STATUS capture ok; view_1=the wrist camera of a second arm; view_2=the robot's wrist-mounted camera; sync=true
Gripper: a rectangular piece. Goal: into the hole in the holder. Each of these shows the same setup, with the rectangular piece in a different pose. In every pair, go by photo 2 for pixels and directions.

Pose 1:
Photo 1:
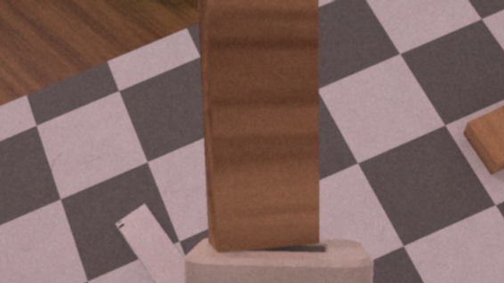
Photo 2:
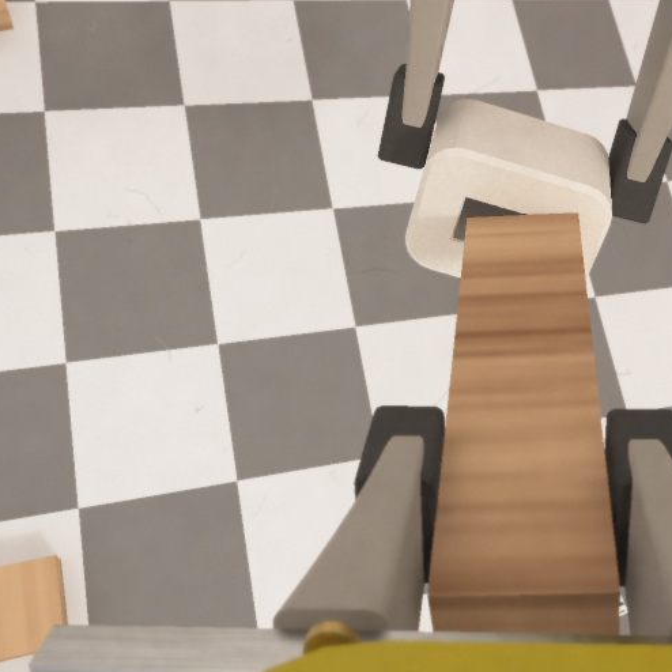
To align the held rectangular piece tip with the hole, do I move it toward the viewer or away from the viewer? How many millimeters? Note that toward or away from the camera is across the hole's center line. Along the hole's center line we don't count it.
0.3 mm away

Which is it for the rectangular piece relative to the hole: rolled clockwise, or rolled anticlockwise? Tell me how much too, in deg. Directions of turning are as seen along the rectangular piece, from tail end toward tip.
20° anticlockwise

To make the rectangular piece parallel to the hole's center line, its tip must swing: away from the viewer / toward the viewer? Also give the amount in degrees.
3° toward

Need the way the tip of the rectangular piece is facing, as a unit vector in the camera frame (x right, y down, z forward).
[0.03, -0.55, 0.83]

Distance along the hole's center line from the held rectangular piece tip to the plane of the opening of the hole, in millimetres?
0.9 mm

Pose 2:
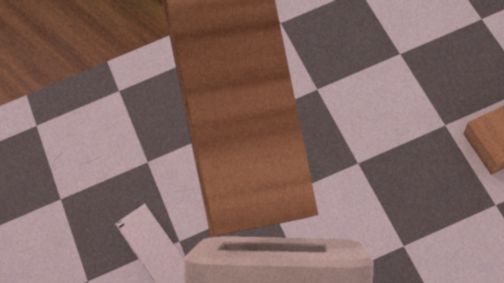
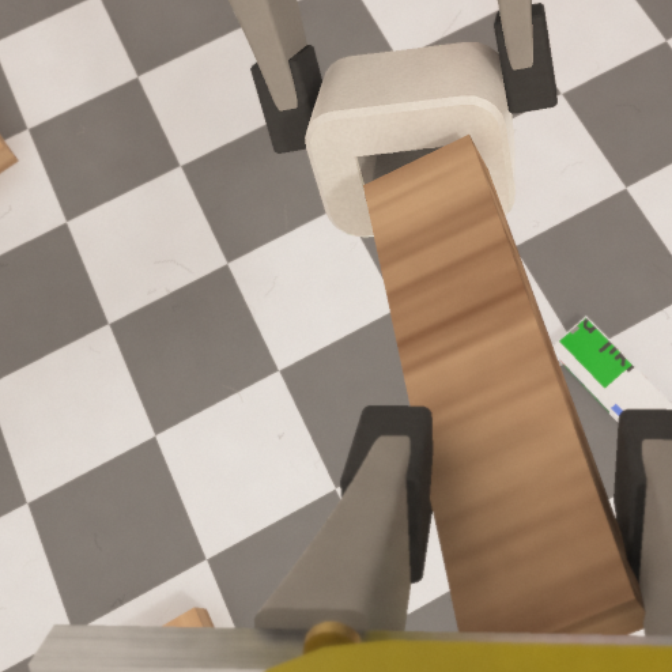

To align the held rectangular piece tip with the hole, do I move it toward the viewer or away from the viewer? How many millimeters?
2.4 mm away

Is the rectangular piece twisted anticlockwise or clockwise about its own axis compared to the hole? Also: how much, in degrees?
15° anticlockwise

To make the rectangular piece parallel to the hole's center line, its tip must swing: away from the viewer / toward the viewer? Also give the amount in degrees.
4° away

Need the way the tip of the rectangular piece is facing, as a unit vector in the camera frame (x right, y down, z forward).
[-0.23, -0.71, 0.67]

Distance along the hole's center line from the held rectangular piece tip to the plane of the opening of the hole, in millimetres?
4.8 mm

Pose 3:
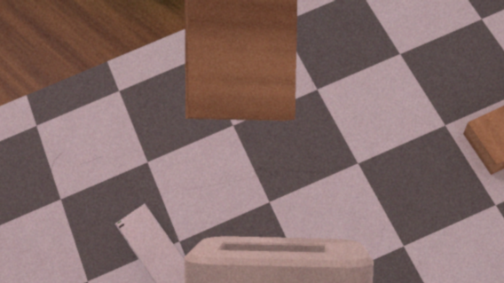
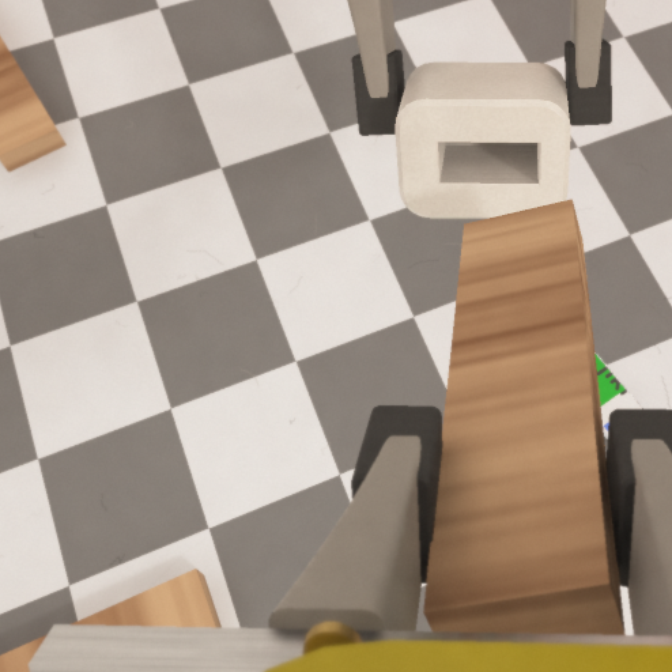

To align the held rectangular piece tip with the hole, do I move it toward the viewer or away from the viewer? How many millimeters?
1.7 mm toward

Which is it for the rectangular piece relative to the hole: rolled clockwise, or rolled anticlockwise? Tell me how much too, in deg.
15° anticlockwise

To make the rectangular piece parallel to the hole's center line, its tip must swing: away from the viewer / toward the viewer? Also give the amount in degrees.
0°

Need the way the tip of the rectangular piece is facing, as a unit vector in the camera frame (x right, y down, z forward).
[0.03, -0.57, 0.82]

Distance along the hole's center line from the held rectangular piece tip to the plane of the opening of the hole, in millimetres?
27.4 mm

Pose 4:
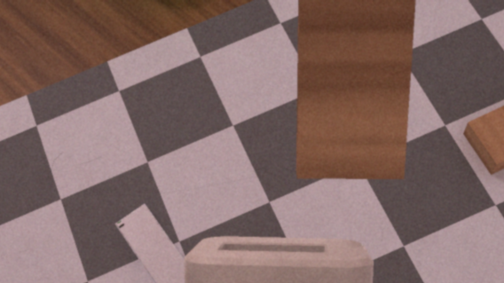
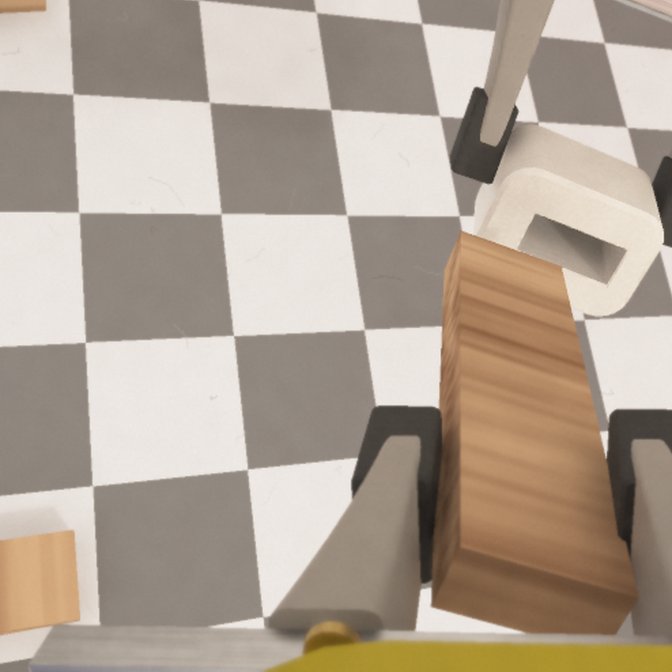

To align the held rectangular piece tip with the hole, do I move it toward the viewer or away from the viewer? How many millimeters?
5.5 mm away

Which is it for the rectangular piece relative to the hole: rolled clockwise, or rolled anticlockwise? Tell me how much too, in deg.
2° anticlockwise

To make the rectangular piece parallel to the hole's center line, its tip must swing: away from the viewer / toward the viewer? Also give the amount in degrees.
7° toward

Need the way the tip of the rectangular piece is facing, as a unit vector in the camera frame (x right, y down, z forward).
[-0.03, -0.46, 0.89]

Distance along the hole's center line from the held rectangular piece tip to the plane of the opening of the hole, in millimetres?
15.9 mm

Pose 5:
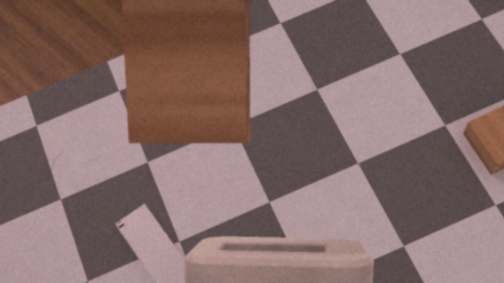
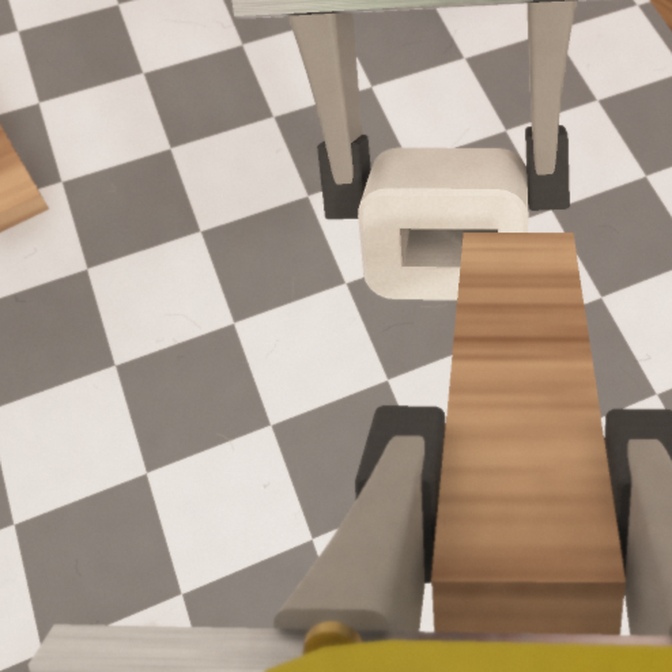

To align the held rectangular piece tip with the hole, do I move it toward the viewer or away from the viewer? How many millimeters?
12.4 mm away

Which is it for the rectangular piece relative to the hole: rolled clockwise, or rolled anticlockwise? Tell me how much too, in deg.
0°

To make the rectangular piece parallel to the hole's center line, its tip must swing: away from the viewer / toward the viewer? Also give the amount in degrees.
3° toward

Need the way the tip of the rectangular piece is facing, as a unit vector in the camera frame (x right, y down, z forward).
[0.01, -0.50, 0.87]

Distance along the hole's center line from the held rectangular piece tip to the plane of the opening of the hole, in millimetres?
22.4 mm
